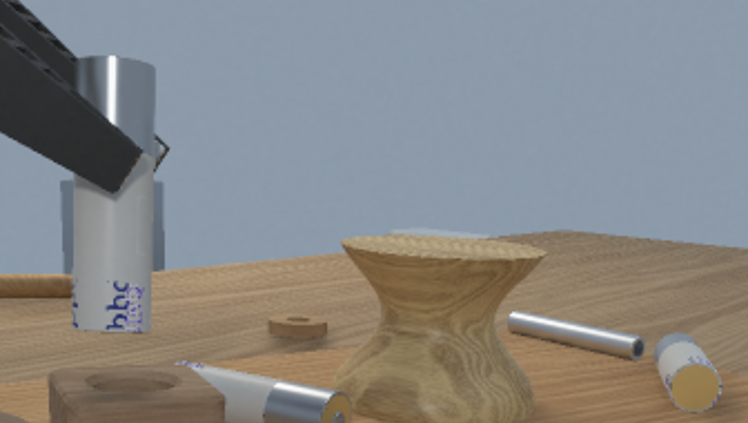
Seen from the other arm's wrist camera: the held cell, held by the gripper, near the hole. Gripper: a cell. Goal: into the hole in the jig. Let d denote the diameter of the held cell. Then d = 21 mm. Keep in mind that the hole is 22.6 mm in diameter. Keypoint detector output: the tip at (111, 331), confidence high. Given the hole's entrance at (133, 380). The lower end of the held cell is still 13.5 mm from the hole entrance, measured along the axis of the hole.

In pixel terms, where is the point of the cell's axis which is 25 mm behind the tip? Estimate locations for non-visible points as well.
(113, 238)

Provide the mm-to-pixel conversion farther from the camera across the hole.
0.8

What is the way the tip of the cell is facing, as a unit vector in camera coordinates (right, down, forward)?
[-0.05, 0.99, 0.16]

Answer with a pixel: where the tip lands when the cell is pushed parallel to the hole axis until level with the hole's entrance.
(112, 379)

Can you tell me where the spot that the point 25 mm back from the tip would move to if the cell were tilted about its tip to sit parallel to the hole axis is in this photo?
(109, 238)

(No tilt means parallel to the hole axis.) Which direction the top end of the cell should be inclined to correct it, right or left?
It should be inclined to the left.

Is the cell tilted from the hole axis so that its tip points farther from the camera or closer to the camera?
Closer

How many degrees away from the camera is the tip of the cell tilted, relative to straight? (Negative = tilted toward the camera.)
-9°

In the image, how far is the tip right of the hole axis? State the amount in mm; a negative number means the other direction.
-5.7

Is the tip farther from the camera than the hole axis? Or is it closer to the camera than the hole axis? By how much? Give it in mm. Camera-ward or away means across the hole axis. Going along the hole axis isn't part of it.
Unclear from this view: somewhere between 8.0 mm closer and 4.0 mm farther. I'd look again from closer, or from another side.

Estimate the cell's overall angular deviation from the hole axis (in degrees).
9
